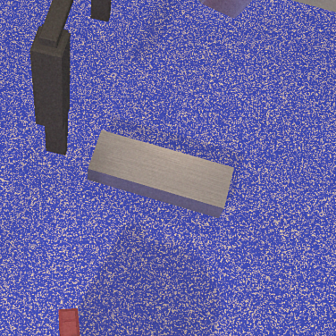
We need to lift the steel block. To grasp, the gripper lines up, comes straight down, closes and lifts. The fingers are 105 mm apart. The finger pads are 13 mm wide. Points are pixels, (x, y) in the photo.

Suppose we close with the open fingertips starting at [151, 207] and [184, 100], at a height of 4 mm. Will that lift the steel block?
Yes.
